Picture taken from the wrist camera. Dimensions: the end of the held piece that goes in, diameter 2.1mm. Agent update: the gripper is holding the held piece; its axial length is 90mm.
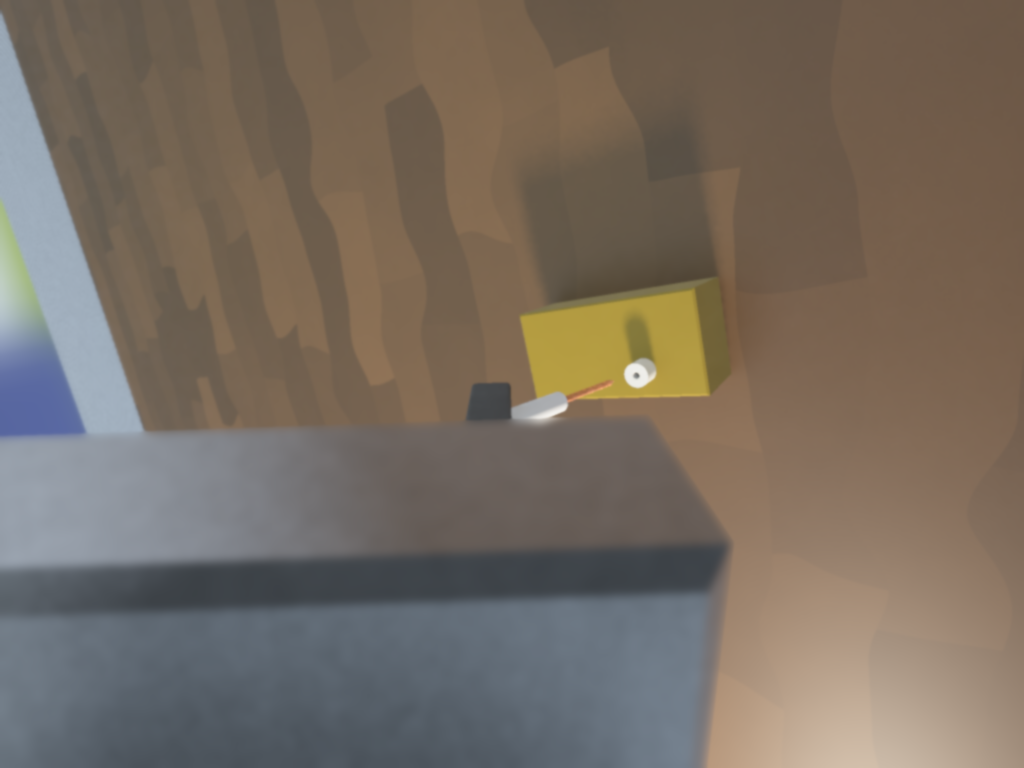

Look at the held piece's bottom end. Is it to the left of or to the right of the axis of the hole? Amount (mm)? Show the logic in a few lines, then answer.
Tip at (613, 381), hole at (636, 375)
Gap along the axis ≈ 11.6 mm
Pushed straight in, it lands at (627, 372)
Its miss has a component of 9.2 px to the left
Scale that way ≈ 2.58 px/mm
Offset = 9.2 / 2.58 = 3.6 mm
Final answer: Left, 3.6 mm
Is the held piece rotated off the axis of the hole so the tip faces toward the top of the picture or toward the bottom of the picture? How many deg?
Down, 5 degrees
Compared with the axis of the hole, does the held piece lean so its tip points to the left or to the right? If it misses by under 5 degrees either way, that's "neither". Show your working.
Tip at (613, 381)
50 mm back along its center line: (527, 413)
If it were straight, that would be at (535, 431)
The difference has a component of 9.0 px to the left
At about 3.07 px/mm, that's 9.0 / 3.07 = 2.9 mm
Its rear end leans asin(2.9 / 50) = 3° that way, so its tip points to the right
Final answer: neither
